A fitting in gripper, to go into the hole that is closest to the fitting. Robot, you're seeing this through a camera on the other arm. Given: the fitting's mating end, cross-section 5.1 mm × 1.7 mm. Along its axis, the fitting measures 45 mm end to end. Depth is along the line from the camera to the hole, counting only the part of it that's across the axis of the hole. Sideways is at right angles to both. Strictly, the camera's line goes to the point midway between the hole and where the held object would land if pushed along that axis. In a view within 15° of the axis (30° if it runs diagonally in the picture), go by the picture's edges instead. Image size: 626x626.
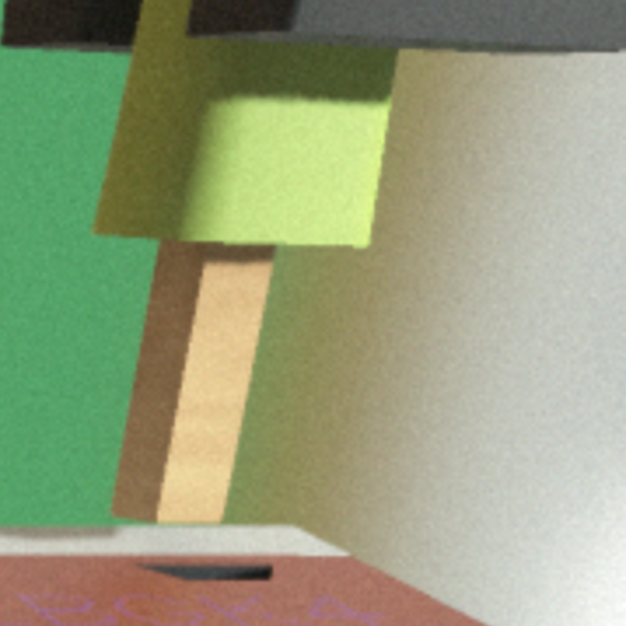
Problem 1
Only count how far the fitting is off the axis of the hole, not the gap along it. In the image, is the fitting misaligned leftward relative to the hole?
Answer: Yes

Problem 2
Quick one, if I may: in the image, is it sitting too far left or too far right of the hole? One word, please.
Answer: left

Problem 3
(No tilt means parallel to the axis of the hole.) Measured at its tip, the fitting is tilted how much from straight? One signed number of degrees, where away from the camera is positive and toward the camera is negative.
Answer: -6°

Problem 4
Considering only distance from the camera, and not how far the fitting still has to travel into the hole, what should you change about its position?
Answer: Move it closer to the camera

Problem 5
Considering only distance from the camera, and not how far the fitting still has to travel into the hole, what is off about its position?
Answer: It is too far from the camera

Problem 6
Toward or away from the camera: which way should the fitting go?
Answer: Toward the camera
